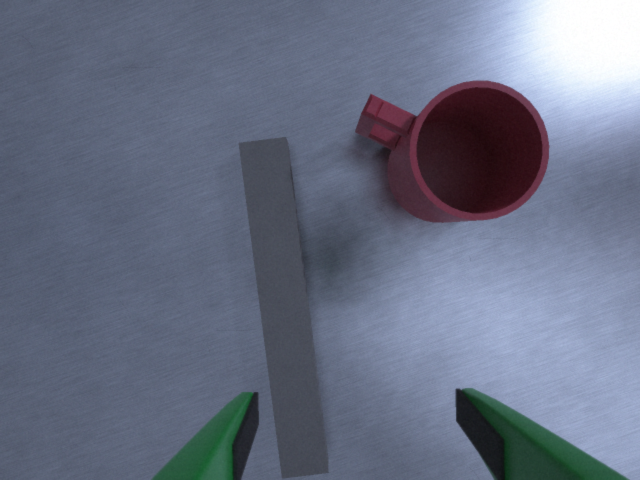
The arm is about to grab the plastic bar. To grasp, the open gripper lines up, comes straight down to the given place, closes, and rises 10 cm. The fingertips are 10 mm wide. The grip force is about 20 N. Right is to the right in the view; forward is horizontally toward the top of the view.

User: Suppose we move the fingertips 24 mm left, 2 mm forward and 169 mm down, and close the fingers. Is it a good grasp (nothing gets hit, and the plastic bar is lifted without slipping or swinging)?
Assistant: Yes.

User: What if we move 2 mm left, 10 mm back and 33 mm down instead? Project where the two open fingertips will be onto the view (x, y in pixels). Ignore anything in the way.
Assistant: [264, 401] and [425, 398]
